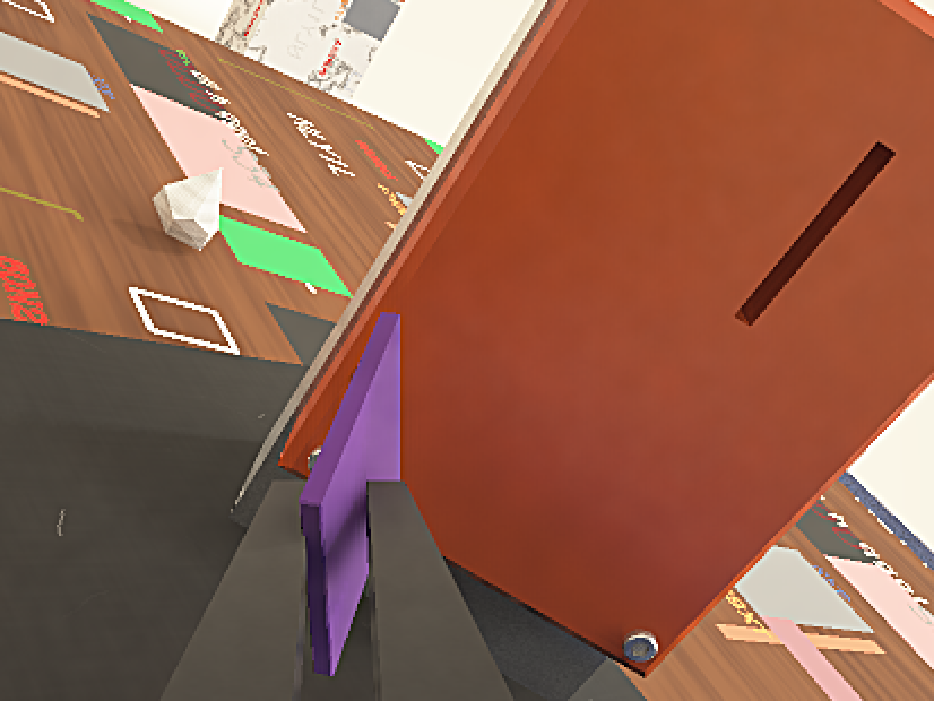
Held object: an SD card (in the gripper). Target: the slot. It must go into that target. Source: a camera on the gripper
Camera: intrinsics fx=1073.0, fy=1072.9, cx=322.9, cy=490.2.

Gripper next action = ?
Tilt the SD card's back end 11° to the right and 11° nearer to the camera, pivoting on its leading end. Turn it 29° clockwise, as seen from its back end. Move the SD card 50.4 mm to the right. Then slide it straight in.

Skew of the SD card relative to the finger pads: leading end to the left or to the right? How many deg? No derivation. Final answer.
Right, 15°

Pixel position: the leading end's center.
(391, 400)

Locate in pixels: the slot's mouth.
(811, 238)

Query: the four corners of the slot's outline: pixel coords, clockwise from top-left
(878, 141), (896, 153), (750, 327), (733, 316)

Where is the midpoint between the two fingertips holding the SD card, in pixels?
(338, 495)

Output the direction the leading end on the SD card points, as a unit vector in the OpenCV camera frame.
[0.27, -0.65, 0.71]

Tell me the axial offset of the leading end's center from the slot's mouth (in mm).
18.0 mm

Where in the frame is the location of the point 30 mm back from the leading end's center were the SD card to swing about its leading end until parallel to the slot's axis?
(360, 526)

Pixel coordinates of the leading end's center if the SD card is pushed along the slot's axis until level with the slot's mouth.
(405, 347)
